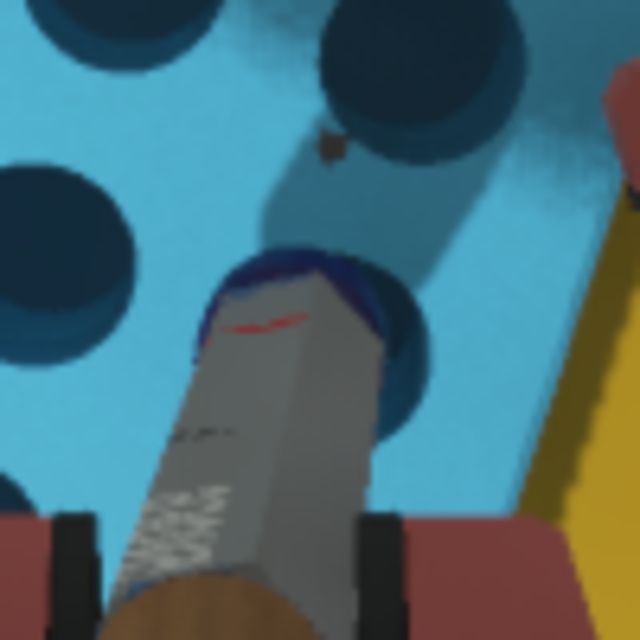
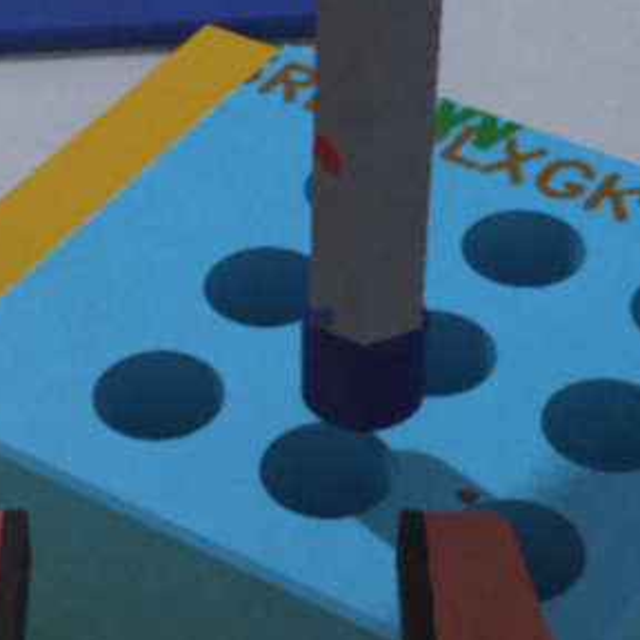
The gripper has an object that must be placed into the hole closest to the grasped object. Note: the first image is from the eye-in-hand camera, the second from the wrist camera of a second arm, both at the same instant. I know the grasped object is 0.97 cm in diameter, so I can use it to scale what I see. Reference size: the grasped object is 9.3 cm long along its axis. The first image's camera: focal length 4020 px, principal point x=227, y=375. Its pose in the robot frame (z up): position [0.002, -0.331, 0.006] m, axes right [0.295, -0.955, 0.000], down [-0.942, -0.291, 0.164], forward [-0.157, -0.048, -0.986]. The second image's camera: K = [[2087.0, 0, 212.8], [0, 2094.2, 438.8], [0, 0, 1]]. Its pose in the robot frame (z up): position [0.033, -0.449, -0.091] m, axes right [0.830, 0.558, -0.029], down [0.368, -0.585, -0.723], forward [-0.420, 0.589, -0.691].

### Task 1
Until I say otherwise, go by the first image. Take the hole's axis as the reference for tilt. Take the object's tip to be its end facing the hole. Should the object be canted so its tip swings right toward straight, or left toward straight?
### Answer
Left

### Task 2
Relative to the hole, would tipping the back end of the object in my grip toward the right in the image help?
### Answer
Yes

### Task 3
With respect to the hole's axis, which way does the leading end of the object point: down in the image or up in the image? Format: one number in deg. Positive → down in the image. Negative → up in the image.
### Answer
0.0

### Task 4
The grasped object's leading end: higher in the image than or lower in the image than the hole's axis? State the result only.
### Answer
higher

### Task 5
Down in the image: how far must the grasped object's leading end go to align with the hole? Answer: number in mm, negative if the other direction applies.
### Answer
2
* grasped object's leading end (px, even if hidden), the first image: x=295, y=334
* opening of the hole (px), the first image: x=329, y=356
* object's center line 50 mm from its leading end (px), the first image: x=250, y=524
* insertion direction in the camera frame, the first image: [0.00, -0.16, 0.99]
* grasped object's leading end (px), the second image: x=361, y=400
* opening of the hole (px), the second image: x=328, y=469
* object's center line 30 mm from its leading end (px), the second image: x=376, y=67
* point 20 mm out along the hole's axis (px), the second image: x=331, y=276
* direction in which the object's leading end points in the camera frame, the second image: [0.01, 0.76, 0.65]
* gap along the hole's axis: 6 mm
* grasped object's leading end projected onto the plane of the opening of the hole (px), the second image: x=360, y=457
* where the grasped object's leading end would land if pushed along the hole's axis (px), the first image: x=293, y=316

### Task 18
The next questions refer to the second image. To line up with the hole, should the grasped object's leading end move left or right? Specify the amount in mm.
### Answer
left, 3 mm

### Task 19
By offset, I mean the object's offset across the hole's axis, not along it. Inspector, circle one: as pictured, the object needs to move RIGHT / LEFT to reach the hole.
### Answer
Left
